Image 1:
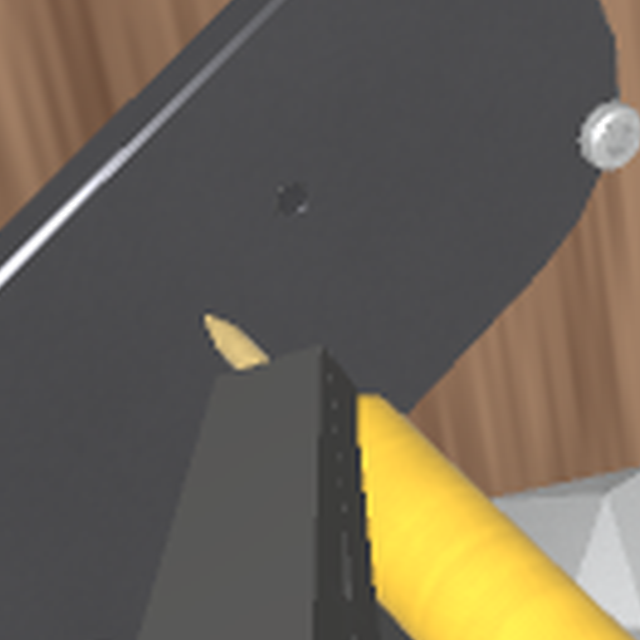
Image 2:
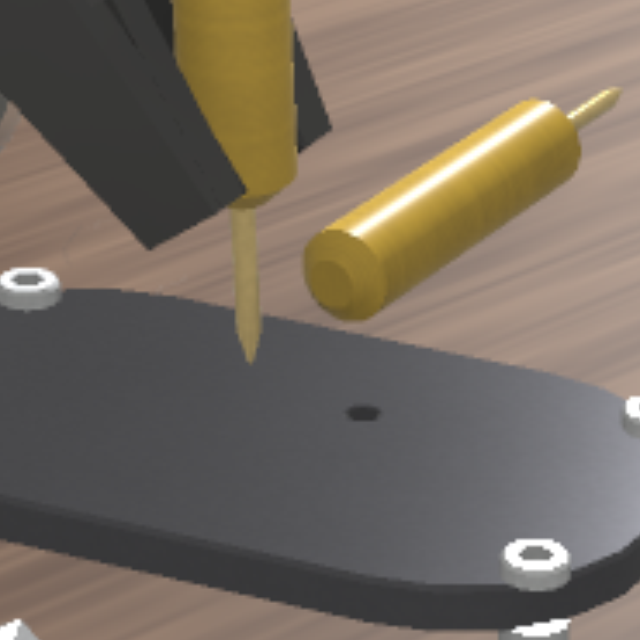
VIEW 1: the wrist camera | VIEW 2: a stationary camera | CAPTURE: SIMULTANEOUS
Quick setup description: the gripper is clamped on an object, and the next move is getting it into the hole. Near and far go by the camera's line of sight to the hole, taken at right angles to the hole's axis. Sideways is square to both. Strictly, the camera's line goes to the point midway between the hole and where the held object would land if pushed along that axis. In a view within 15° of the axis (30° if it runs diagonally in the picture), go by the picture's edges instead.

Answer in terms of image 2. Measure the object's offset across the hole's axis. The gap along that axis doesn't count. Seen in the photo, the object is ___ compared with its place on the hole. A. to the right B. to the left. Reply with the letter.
B
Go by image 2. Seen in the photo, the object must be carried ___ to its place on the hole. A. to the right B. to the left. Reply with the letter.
A
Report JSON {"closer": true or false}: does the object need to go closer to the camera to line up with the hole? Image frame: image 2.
{"closer": true}
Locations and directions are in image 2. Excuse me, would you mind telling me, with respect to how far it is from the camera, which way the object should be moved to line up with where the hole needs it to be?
Nearer the camera
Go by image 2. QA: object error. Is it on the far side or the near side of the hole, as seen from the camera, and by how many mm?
Far side, 4 mm
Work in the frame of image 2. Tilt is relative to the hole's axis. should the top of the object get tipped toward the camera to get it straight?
no
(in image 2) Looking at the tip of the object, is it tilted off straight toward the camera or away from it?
Away
